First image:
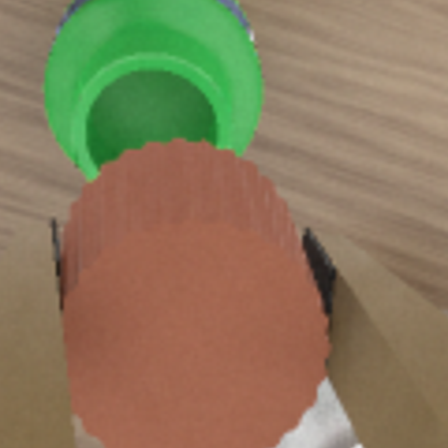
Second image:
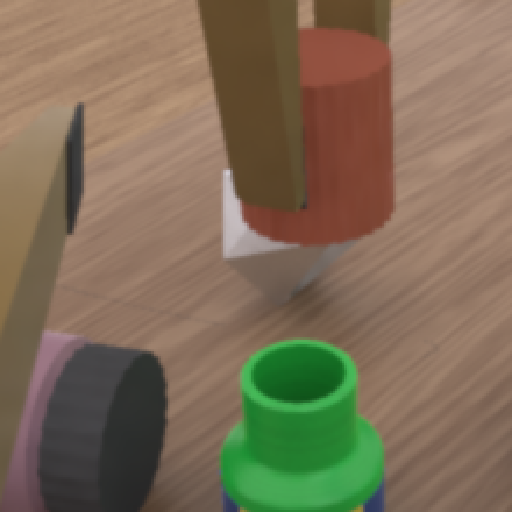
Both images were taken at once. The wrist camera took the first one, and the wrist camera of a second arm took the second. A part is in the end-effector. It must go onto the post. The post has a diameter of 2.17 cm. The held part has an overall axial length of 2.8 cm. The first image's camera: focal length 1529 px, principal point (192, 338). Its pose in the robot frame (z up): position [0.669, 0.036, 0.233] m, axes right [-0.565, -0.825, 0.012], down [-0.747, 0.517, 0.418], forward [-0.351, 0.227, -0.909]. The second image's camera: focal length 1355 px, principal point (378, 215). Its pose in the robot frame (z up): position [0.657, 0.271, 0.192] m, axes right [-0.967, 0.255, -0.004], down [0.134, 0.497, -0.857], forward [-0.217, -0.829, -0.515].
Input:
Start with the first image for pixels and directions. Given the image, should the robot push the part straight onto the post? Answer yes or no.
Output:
No. Swing the part's tail end 2.4° to the left and 2.1° away from the viewer, pivoting on its leading end. Shift the part 3.5 mm to the left and 3.4 mm toward the viewer. Then slide it straight on.
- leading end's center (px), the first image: (178, 253)
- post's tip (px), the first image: (151, 134)
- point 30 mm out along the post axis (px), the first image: (148, 211)
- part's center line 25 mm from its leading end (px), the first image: (190, 337)
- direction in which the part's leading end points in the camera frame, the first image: [-0.05, -0.38, 0.92]
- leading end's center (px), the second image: (318, 208)
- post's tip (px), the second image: (298, 373)
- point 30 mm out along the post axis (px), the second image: (292, 236)
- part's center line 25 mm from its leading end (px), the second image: (311, 75)
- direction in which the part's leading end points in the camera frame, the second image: [0.02, 0.88, 0.47]
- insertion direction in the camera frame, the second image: [0.00, 0.86, 0.52]
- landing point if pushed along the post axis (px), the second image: (323, 366)
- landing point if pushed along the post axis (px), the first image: (177, 159)
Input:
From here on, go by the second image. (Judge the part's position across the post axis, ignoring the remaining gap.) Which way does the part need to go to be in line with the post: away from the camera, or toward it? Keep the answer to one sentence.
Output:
It needs to go toward the camera.
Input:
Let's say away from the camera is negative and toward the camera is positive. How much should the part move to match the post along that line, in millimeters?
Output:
+1.8 mm
